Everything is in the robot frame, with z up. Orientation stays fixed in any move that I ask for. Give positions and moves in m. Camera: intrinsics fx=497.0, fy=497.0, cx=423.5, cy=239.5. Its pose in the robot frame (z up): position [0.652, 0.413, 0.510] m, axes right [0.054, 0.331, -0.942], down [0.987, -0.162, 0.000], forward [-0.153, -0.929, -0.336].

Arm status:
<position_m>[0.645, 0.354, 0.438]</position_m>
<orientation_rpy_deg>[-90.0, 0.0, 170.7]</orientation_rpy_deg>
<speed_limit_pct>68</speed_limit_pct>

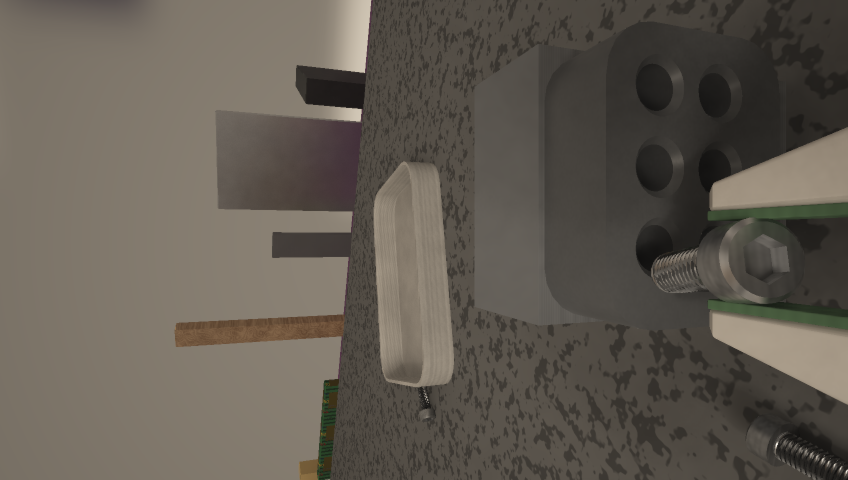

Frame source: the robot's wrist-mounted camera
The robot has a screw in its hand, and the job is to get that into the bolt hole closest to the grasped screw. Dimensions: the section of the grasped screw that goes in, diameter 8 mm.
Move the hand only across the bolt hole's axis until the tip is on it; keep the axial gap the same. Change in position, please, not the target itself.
[-0.005, 0.001, 0.001]
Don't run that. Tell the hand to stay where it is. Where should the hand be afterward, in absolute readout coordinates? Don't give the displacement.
[0.645, 0.354, 0.438]
